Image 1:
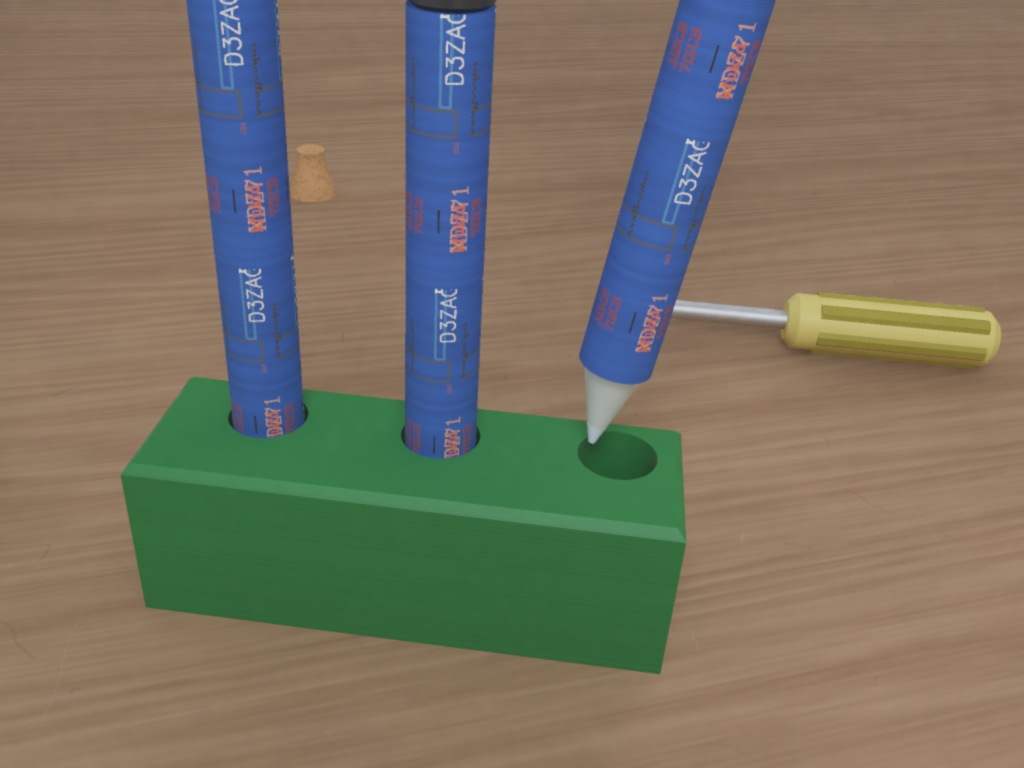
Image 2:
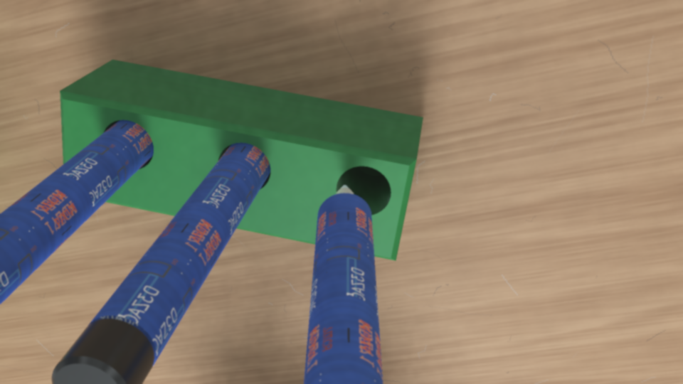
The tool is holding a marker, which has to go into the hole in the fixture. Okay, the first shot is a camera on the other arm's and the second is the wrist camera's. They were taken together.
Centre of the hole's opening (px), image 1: [617, 454]
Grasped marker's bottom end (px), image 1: [591, 441]
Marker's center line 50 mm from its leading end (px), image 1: [652, 242]
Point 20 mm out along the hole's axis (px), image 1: [627, 380]
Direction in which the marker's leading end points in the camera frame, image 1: [-0.20, 0.83, 0.52]
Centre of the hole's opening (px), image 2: [363, 191]
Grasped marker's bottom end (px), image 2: [344, 187]
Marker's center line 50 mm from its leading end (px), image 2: [344, 268]
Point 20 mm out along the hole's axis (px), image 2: [355, 219]
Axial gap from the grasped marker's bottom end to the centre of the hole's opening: 2 mm
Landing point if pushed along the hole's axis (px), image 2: [345, 184]
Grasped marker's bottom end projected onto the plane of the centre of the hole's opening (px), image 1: [590, 448]
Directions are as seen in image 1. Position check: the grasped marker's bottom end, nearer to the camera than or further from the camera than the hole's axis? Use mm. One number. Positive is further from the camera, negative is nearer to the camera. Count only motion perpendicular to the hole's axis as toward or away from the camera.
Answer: 1
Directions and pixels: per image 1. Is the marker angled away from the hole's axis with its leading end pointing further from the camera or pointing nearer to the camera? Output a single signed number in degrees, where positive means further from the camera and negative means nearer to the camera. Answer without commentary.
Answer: -2
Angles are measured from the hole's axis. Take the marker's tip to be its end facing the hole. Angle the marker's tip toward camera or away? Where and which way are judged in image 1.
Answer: away
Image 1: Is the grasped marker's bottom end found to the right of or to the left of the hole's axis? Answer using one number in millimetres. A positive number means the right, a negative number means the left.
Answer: -6
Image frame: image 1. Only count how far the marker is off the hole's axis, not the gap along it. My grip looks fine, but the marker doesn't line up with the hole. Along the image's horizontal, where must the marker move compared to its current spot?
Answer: To the right of it.
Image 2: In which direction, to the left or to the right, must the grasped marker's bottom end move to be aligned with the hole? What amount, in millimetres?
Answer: Right, 6 mm
